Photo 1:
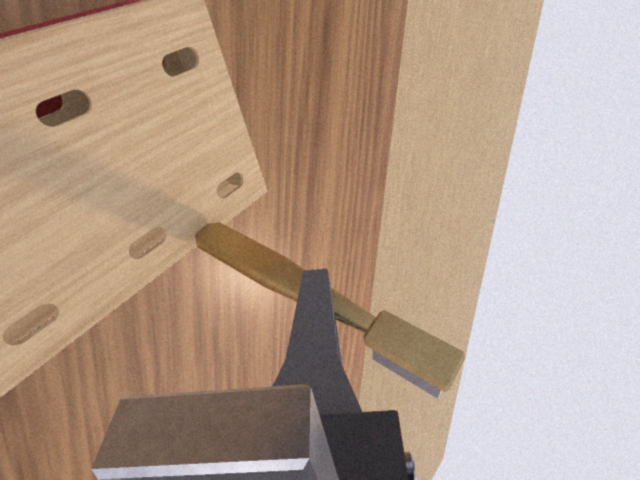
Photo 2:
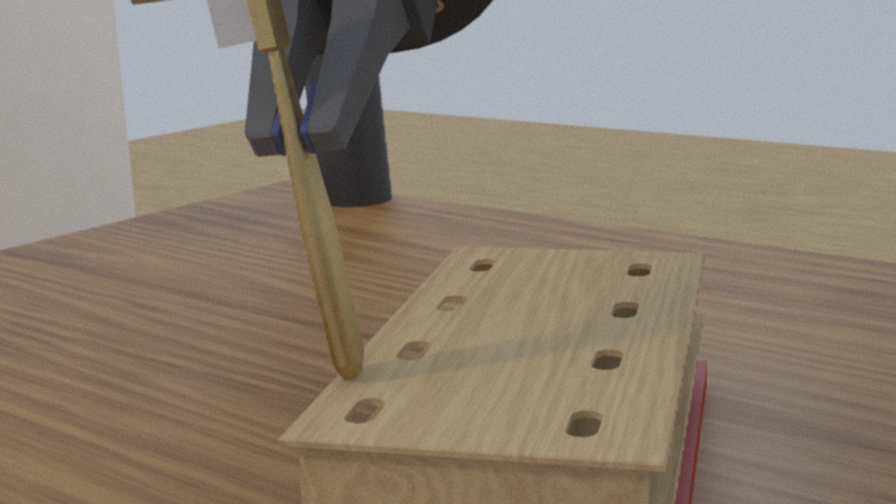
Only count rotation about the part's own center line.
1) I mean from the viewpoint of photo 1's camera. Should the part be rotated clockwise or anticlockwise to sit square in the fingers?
Clockwise
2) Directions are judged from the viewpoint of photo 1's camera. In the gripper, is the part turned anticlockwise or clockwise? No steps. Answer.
Anticlockwise
